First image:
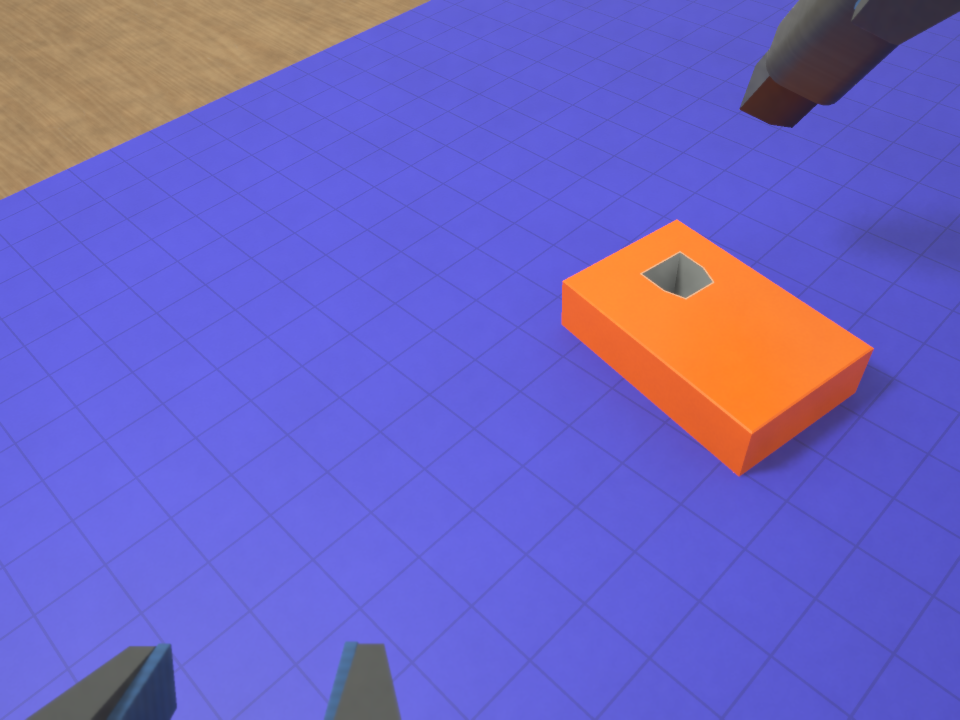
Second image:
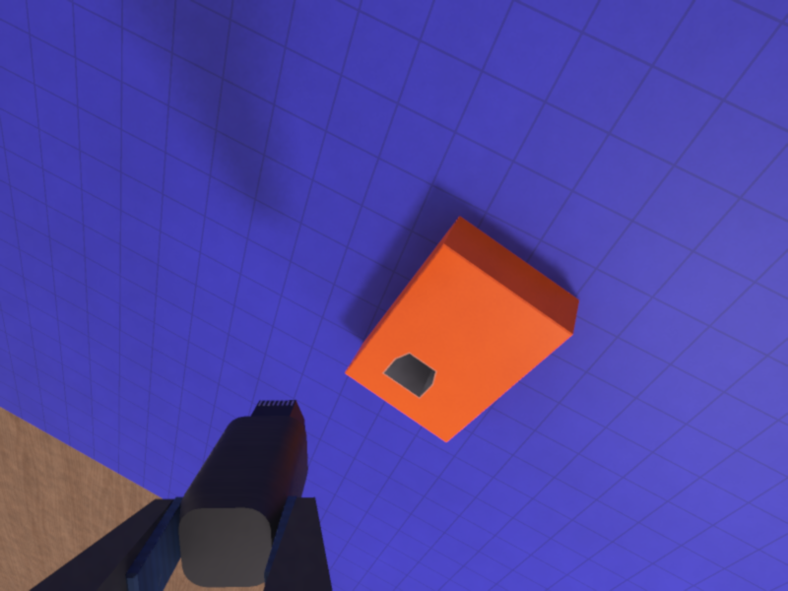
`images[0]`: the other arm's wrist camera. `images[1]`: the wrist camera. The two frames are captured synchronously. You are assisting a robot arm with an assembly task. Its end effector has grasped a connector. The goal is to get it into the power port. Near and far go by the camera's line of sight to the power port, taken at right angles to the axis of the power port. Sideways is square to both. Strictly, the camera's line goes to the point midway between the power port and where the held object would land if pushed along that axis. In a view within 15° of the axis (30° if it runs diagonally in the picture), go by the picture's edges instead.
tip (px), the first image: (772, 100)
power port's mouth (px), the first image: (679, 276)
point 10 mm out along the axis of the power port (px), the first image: (684, 248)
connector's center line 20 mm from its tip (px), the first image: (816, 53)
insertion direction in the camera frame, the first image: [0.06, 0.68, 0.73]
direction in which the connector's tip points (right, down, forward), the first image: [-0.18, 0.24, 0.95]
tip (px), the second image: (279, 424)
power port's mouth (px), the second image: (411, 374)
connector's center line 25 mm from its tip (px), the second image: (260, 468)
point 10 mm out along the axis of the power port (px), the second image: (401, 394)
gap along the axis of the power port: 43 mm
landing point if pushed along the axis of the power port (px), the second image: (342, 331)
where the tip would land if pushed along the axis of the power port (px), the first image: (742, 234)
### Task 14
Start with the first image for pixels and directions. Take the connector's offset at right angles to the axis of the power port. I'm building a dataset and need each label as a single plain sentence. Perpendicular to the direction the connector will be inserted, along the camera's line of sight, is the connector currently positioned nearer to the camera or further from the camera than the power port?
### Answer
It is positioned further from the camera.
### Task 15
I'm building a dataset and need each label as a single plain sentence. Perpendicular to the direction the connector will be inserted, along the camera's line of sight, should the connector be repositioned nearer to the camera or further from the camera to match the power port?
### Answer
It should be repositioned nearer to the camera.
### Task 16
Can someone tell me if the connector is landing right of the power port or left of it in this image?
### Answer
It's landing right of it.
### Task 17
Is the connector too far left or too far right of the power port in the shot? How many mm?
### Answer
Right, 15 mm
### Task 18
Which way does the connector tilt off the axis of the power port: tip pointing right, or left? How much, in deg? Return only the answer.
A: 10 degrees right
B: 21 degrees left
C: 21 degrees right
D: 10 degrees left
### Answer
B
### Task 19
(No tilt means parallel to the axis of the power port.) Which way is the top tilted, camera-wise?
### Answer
Toward the camera.
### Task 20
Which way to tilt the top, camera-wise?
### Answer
Away from the camera.
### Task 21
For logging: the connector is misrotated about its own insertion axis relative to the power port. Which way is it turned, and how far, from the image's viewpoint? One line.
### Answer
counterclockwise 33 degrees
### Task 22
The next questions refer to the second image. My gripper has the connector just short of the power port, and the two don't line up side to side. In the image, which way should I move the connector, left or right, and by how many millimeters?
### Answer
Right, 27 mm
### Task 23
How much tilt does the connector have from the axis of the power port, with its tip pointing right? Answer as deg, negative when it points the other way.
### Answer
-8
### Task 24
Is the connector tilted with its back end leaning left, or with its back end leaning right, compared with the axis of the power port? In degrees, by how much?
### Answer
8 degrees right
